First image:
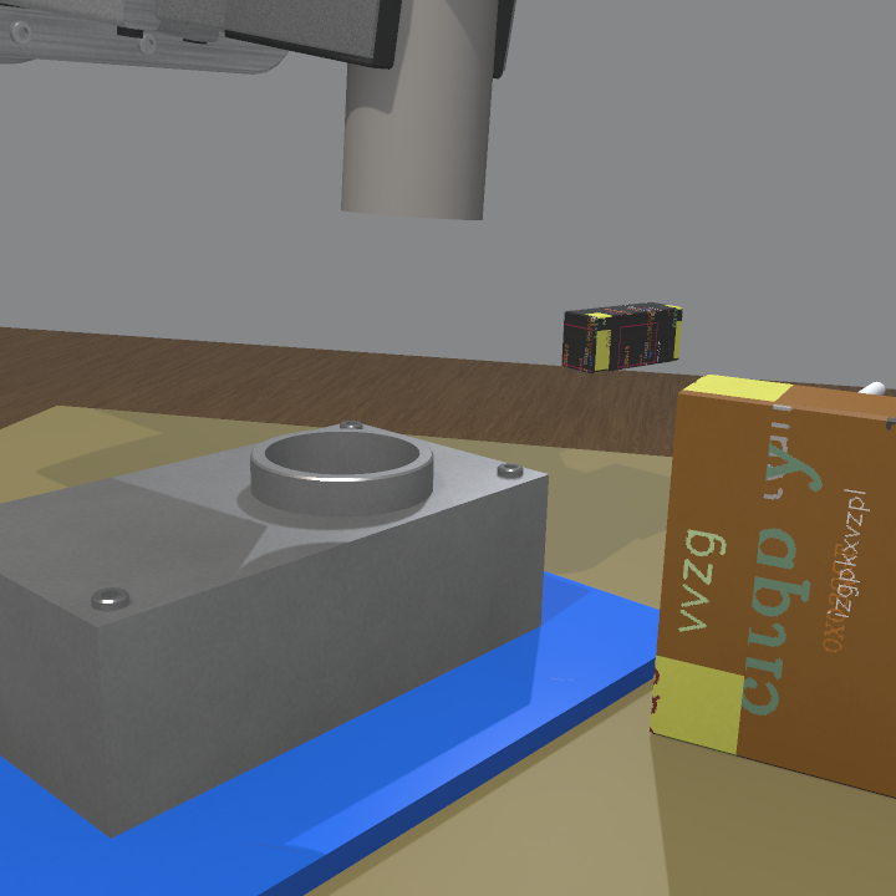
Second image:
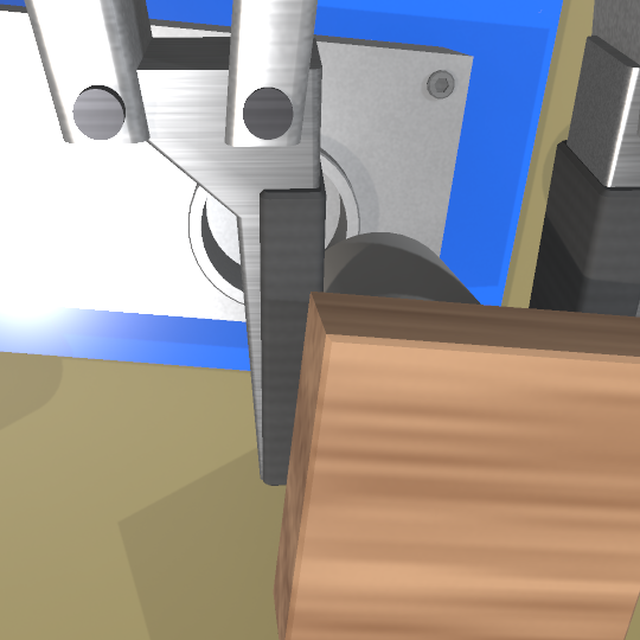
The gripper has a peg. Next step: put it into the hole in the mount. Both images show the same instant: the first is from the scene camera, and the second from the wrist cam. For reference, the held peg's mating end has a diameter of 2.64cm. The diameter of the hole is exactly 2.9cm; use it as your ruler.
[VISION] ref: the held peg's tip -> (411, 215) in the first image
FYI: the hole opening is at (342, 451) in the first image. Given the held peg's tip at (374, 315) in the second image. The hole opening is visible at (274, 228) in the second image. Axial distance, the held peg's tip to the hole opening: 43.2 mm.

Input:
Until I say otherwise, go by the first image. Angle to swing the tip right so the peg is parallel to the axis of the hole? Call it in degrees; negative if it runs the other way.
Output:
2.5
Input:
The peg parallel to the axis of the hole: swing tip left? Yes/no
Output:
no
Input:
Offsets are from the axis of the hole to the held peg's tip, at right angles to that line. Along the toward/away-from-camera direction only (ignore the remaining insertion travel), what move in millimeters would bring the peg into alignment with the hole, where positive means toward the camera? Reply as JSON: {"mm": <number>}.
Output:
{"mm": 9.5}
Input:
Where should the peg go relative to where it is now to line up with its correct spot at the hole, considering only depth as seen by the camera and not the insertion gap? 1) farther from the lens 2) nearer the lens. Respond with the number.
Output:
2
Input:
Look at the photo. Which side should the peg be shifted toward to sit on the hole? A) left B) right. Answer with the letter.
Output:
A
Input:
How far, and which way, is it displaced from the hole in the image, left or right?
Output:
12.5 mm right
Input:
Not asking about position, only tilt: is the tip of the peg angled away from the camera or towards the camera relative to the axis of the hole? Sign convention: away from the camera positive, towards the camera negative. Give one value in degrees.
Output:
-2.8
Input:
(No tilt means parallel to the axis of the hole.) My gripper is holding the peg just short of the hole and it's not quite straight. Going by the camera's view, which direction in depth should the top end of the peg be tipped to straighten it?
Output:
Toward the camera
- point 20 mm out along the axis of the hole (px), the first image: (342, 346)
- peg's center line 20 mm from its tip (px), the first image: (418, 103)
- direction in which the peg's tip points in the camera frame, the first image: [-0.07, 0.97, 0.22]
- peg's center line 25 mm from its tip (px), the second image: (407, 377)
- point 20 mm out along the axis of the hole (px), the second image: (275, 255)
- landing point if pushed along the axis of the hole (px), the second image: (350, 245)
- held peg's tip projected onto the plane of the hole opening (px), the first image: (408, 438)
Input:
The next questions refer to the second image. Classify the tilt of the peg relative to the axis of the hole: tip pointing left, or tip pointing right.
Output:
left
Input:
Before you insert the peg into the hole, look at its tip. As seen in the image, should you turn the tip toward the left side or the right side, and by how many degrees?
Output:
The right side, 3.8 degrees
